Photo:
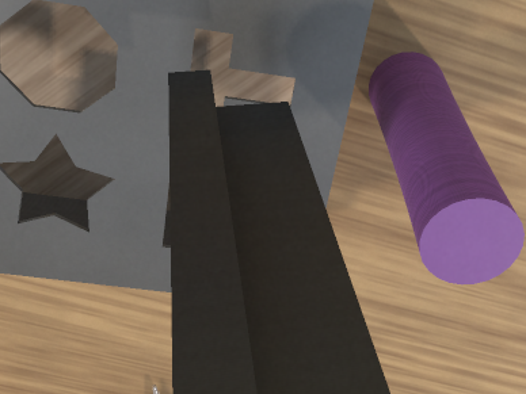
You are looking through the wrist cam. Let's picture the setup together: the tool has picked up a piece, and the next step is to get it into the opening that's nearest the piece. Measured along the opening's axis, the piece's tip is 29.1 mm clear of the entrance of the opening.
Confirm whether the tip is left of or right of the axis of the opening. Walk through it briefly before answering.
Tip at [231, 121], opening at [241, 85]
Gap along the axis ≈ 29.1 mm
Pushed straight in, it lands at [235, 85]
Its miss has a component of 5.9 px left
Scale that way ≈ 2.8 px/mm
Offset = 5.9 / 2.8 = 2.1 mm
So: left
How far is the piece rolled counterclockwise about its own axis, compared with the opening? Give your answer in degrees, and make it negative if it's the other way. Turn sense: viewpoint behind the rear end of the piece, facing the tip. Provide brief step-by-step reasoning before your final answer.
Across its tip, its midline runs from [173, 125] to [288, 116]
Matched to the opening, that would run from [173, 116] to [287, 125]
So it's rolled about 10° counterclockwise
So: 10
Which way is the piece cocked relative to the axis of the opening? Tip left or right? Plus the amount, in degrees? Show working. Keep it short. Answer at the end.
Tip at [231, 121]
50 mm back along its center line: [247, 209]
If it were straight, that would be at [221, 206]
The difference has a component of 26.1 px right
At about 3.86 px/mm, that's 26.1 / 3.86 = 6.8 mm
Its rear end leans asin(6.8 / 50) = 8° that way, so its tip points left
So: 8 degrees left
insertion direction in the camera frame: [-0.04, -0.45, 0.89]
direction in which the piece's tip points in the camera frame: [-0.17, -0.47, 0.87]
